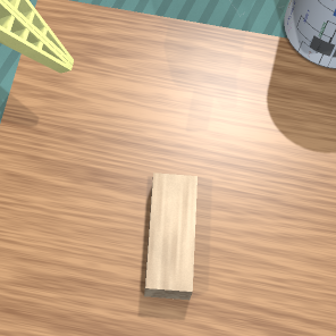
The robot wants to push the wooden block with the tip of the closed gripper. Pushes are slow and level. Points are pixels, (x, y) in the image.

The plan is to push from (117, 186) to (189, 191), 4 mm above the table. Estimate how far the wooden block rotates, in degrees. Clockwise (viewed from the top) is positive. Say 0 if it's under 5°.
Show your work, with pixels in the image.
In the image, it goes mostly right.
The center of mass is at (171, 235).
The push's line passes above the center of mass.
Pushing right, above the center of mass, turns it clockwise.
Answer: 30
